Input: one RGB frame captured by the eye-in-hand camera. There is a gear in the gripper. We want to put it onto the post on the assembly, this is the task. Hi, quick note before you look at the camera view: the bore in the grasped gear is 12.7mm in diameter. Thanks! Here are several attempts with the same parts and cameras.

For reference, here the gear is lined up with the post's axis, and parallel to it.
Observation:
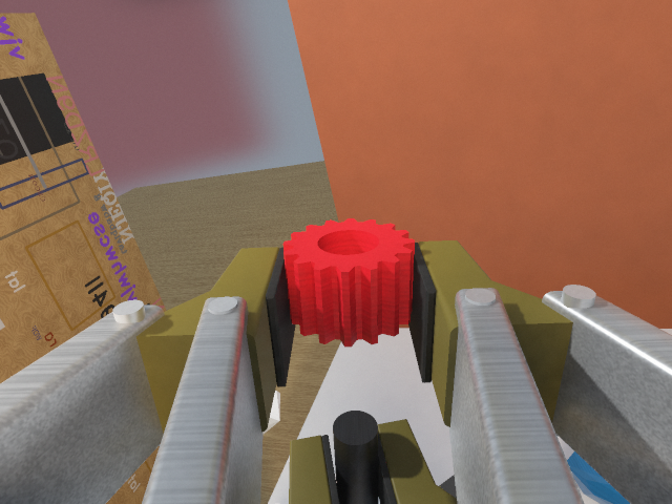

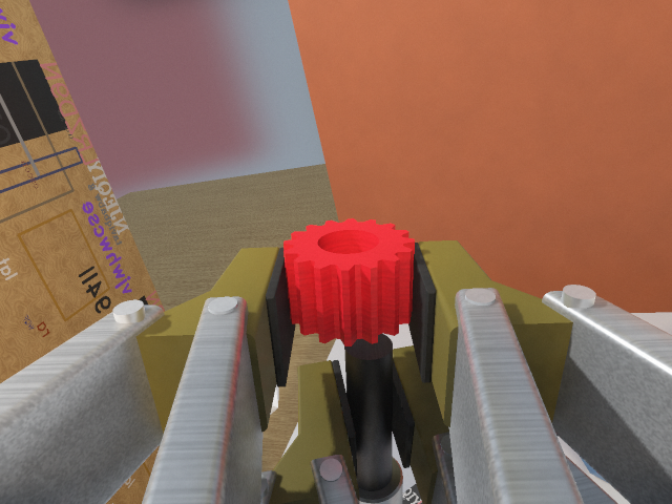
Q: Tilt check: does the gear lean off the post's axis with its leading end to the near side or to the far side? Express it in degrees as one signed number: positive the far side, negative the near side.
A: 0
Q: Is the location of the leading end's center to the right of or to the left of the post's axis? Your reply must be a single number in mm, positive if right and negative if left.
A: -4
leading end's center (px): [350, 309]
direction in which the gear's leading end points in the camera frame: [0.05, 0.91, 0.41]

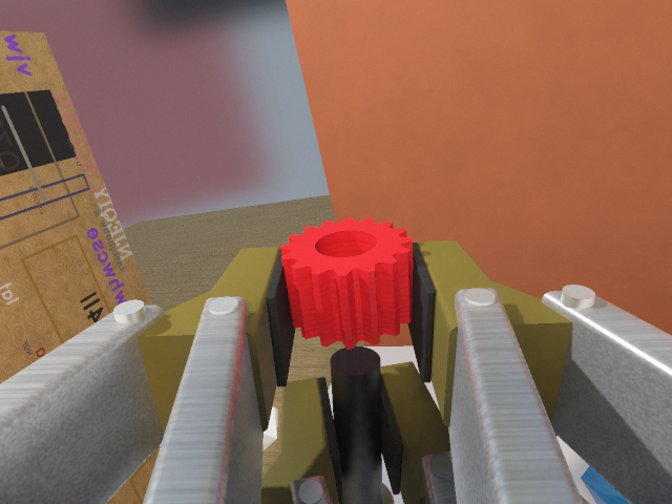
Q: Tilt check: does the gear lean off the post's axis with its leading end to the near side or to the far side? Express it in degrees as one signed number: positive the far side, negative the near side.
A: 6
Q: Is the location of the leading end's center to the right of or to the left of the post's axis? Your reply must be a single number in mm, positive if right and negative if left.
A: 0
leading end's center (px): [352, 309]
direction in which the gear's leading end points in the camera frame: [0.09, 0.89, 0.44]

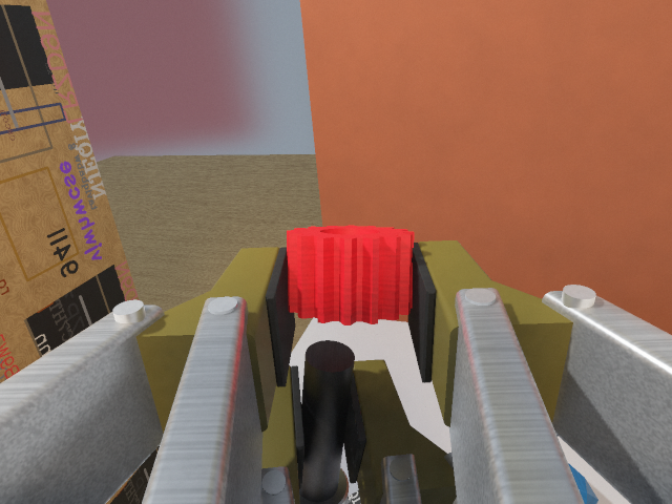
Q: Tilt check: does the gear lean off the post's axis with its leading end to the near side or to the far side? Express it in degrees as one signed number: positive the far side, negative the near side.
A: -16
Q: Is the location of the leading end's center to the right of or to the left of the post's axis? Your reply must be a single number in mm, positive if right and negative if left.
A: 3
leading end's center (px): [349, 306]
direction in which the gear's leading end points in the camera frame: [0.00, 0.99, 0.15]

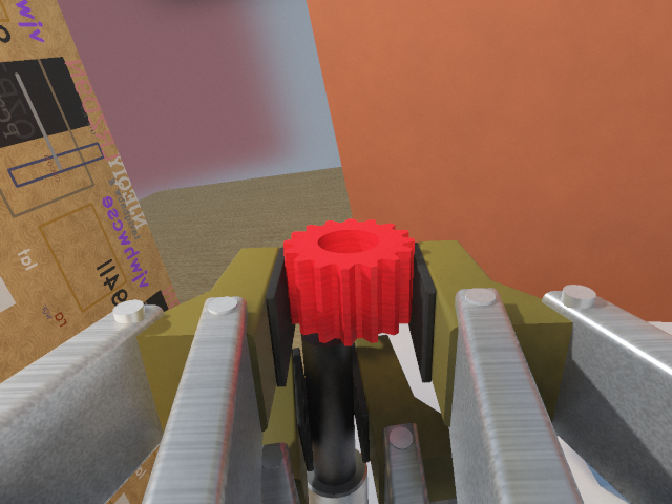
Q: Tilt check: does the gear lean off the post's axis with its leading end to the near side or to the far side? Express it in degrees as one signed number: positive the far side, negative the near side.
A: 0
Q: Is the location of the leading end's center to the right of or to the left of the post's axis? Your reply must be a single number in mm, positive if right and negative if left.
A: 6
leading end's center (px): [350, 309]
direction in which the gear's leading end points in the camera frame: [0.04, 0.91, 0.40]

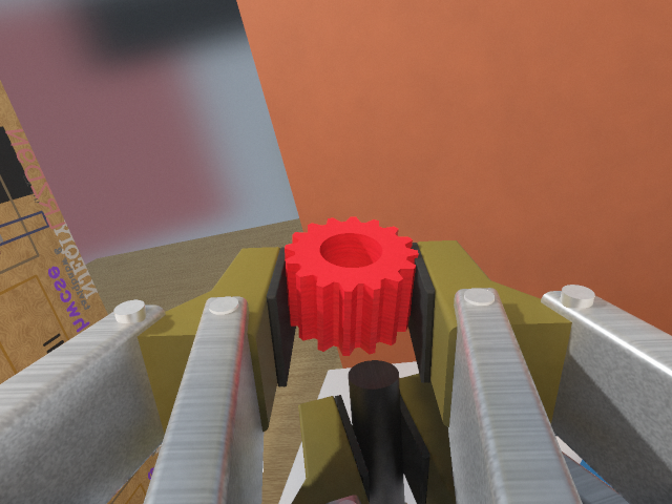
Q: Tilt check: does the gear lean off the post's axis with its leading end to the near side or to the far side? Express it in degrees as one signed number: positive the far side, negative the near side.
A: 16
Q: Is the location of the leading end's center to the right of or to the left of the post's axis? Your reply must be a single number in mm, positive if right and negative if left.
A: -4
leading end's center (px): [349, 310]
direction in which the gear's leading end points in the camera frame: [-0.01, 0.83, 0.56]

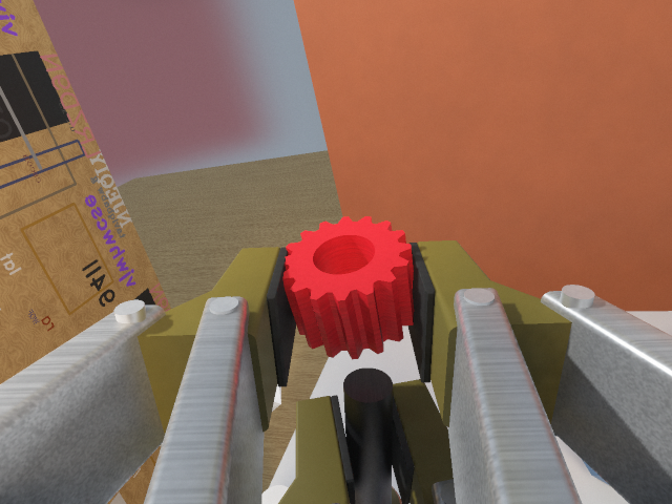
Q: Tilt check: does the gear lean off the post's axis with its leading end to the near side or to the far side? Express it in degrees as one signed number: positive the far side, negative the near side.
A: 12
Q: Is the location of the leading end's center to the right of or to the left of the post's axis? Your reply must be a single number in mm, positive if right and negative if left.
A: -2
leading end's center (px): [355, 310]
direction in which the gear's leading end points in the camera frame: [0.18, 0.78, 0.60]

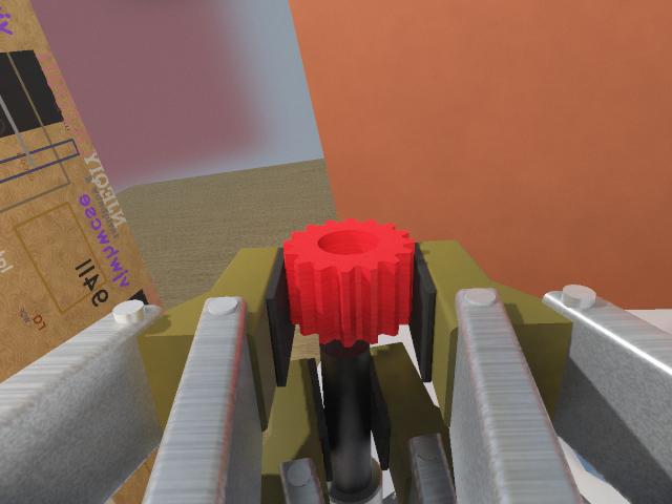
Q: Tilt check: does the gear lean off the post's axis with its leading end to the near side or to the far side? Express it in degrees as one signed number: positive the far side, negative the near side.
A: 0
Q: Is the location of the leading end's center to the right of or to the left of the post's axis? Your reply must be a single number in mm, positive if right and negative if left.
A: 2
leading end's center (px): [350, 309]
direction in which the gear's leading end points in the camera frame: [0.04, 0.91, 0.42]
